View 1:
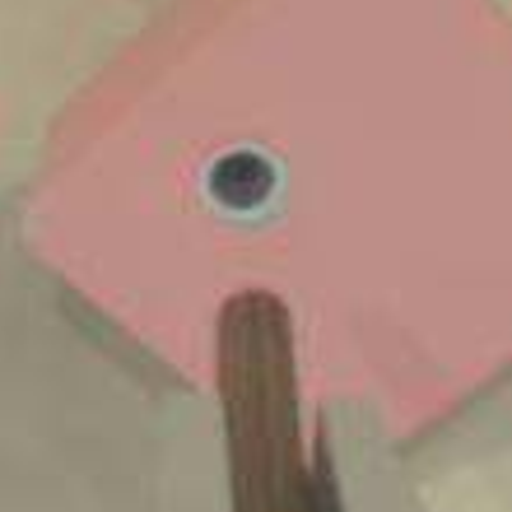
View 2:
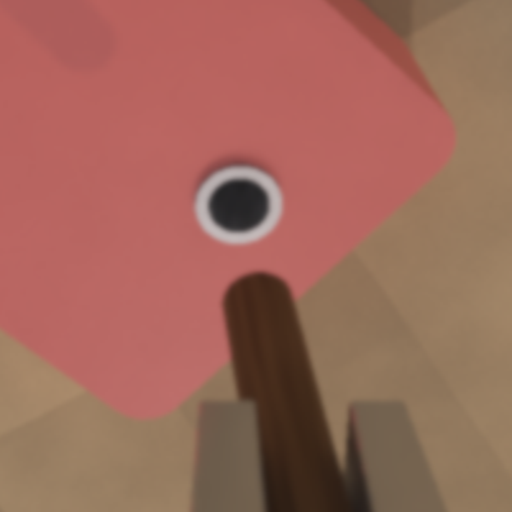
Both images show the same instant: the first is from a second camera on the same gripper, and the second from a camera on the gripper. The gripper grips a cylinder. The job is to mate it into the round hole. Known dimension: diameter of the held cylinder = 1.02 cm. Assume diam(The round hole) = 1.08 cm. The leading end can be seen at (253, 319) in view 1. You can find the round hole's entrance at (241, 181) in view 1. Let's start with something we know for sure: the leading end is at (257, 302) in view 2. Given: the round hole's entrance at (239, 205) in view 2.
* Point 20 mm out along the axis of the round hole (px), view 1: (248, 242)
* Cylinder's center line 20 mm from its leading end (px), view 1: (258, 411)
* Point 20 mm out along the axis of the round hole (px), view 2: (248, 266)
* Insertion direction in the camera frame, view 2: [-0.02, -0.43, 0.90]
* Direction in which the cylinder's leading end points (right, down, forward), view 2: [-0.06, -0.43, 0.90]
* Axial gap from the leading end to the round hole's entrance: 35.4 mm
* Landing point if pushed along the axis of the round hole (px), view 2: (239, 188)
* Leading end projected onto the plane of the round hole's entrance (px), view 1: (240, 199)
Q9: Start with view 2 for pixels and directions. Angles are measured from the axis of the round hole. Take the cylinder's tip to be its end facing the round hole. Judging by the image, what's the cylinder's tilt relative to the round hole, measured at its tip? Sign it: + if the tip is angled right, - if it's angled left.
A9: -2°
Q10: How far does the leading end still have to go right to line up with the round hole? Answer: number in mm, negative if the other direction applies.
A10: -0.5
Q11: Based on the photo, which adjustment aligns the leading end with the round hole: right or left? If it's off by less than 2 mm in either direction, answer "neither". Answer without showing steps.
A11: neither
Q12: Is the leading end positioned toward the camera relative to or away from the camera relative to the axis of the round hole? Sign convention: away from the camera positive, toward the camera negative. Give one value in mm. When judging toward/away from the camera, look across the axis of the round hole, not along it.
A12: -3.4
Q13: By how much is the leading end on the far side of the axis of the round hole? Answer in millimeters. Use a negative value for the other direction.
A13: -3.4
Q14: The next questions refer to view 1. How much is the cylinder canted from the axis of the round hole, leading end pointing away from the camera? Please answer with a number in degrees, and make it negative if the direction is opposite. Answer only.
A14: 0
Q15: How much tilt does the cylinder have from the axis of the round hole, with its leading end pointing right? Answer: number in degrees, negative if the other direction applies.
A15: 2
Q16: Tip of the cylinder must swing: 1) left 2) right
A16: 1
